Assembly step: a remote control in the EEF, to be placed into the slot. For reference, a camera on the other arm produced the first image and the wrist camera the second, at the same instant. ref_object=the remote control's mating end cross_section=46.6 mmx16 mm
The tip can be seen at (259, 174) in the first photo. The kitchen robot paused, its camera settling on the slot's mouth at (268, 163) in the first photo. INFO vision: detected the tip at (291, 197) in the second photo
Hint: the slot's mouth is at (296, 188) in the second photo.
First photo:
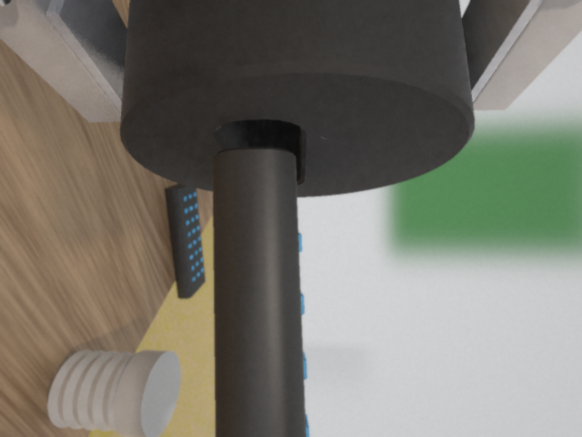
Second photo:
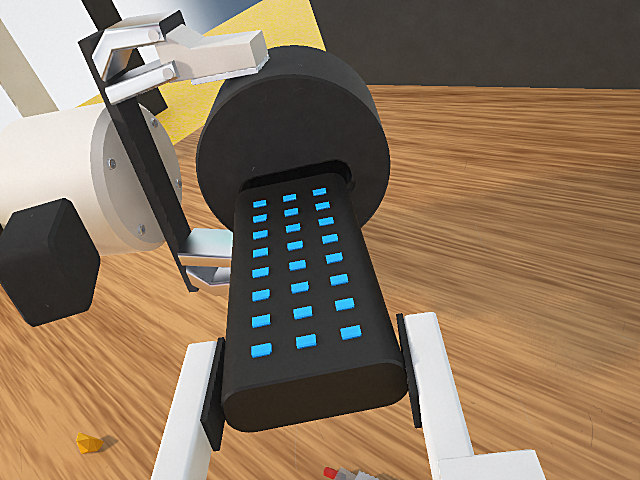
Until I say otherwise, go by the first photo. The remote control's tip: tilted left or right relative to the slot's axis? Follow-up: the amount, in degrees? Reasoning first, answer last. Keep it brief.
Tip at (259, 174)
50 mm back along its center line: (265, 390)
If it were straight, that would be at (260, 397)
The difference has a component of 4.4 px right
At about 4.53 px/mm, that's 4.4 / 4.53 = 1.0 mm
Its tail end leans asin(1.0 / 50) = 1° that way, so its tip points left
So: Left, 1 degree
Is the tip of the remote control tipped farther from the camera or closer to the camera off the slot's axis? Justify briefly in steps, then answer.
If it were straight, the remote control would be seen about 73° from end-on
It's seen about 77° from end-on
Its tail end leans 77 - 73 = 4° farther from the camera, so its tip points closer to the camera
So: Closer
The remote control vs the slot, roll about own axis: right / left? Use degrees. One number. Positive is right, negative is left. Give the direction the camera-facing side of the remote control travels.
3
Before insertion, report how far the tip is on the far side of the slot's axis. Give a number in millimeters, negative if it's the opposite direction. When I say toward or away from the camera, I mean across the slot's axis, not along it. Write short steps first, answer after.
The first photo: tip at (259, 174), slot at (268, 163)
The second photo: tip at (291, 197), slot at (296, 188)
Let g be the gap along the axis, d the offset away from the first photo's camera, and s the offset to the right in the first photo
s ≈ -2.2 mm
In the first photo it looks 2.7 mm out along the axis: 0.95 g + 0.32 d = 2.7
In the second photo it looks -2.1 mm across the axis (right is positive): 0.99 d - 0.17 s = -2.1
Solving: g = 3.7 mm, d = -2.5 mm
So: -2.5
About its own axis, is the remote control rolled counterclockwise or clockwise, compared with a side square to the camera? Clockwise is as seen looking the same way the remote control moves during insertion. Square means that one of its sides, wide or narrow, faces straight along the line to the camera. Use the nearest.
Counterclockwise
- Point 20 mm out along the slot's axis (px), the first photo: (269, 242)
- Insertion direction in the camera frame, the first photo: [-0.02, -0.98, 0.18]
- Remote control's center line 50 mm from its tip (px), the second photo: (299, 261)
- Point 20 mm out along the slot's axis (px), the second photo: (296, 211)
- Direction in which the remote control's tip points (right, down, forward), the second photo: [-0.09, -0.50, 0.86]
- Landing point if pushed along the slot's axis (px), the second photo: (291, 193)
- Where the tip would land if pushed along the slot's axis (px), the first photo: (259, 160)
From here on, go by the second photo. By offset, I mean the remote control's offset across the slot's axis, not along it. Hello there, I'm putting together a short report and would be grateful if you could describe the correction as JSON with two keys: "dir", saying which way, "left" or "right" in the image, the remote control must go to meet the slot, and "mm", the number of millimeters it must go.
{"dir": "right", "mm": 2.1}
